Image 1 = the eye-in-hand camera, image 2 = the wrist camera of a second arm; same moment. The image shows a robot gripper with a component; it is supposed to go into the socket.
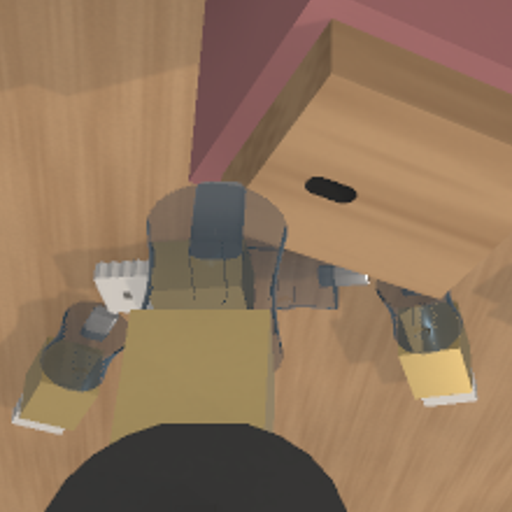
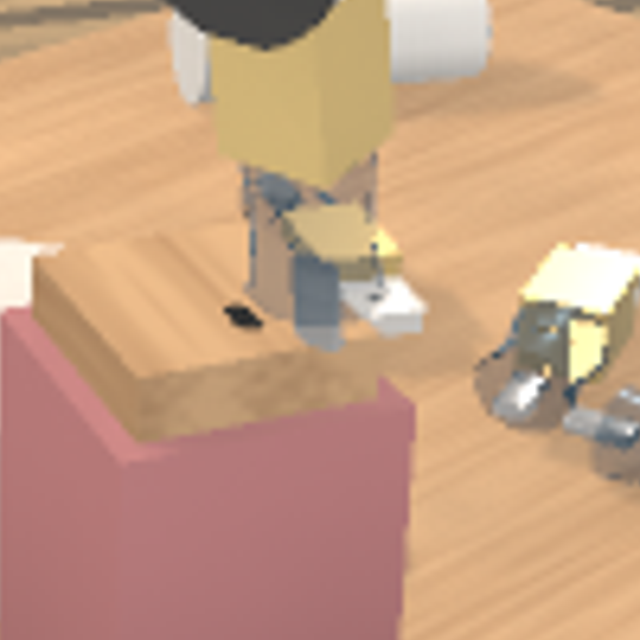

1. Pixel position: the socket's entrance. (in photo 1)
(331, 190)
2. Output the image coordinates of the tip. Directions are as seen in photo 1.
(221, 189)
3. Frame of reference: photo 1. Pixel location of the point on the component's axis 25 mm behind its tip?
(203, 370)
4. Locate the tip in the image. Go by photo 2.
(320, 341)
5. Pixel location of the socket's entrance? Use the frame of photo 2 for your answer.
(243, 317)
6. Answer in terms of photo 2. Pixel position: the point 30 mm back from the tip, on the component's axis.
(301, 78)
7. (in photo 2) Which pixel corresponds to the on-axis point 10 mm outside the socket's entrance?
(247, 229)
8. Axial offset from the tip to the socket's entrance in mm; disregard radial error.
2.4 mm
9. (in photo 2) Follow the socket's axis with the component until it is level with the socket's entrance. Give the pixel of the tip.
(319, 362)
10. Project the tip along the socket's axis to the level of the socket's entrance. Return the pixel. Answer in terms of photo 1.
(222, 172)
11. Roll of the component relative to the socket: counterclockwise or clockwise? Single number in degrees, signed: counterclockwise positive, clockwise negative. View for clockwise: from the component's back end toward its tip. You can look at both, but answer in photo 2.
28
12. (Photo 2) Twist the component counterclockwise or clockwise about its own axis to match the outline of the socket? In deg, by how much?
clockwise, 28°
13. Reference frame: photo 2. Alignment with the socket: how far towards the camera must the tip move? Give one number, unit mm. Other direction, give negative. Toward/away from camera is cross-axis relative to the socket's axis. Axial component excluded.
-8.8
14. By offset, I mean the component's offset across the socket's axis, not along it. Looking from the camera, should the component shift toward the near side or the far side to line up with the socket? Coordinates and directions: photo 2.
Far side
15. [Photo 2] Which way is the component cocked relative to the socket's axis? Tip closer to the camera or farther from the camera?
farther
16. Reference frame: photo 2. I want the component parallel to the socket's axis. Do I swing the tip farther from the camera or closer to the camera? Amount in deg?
closer, 8°
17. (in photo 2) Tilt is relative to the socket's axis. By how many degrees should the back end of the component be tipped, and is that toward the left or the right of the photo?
6°, toward the right.
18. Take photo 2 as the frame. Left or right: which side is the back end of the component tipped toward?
Left
